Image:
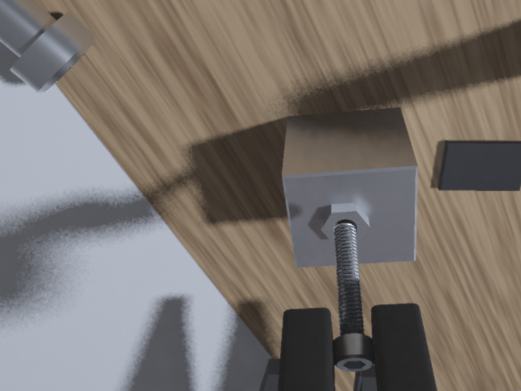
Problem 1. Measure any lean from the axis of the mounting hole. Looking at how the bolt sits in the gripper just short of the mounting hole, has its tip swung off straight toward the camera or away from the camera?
Its tip has swung 15° toward the camera.
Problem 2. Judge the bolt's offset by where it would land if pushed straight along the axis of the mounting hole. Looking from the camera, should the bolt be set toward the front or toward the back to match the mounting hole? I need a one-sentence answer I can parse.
It should be set toward the back.
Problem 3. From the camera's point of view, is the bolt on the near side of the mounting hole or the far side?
The near side.
